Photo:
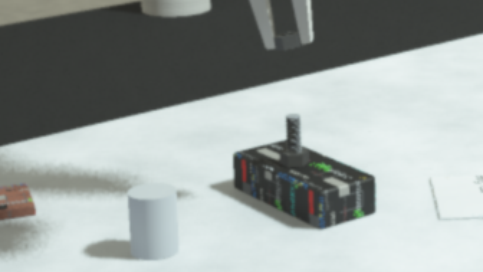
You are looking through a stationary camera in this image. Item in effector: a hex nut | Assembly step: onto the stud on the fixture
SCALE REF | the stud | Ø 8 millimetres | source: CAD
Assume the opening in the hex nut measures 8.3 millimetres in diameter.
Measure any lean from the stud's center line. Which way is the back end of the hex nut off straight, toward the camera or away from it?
Away from the camera, by 6.5°.
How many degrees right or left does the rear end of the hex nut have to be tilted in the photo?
9.4° right.
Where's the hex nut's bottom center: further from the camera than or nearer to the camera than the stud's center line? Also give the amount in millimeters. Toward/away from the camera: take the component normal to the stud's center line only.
Can't tell exactly from this view: probably between 10.0 mm nearer and 1.0 mm further. I'd look again from closer, or from another side.
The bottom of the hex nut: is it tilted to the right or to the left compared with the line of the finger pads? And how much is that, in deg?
0.0 deg
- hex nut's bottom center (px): (290, 47)
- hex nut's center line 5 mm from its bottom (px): (288, 37)
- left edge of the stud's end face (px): (285, 115)
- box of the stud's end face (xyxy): [285, 113, 300, 117]
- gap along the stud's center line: 37.1 mm
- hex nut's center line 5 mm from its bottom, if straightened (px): (290, 37)
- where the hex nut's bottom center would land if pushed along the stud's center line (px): (292, 119)
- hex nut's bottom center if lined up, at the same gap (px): (290, 44)
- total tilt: 11.4 deg
